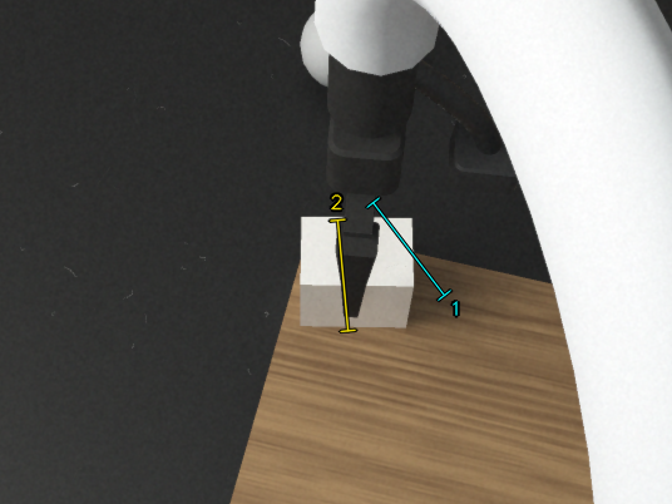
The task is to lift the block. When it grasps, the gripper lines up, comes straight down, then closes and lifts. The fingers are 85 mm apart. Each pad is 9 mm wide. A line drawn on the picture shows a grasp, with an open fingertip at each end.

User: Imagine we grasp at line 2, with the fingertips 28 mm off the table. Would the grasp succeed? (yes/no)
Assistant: yes
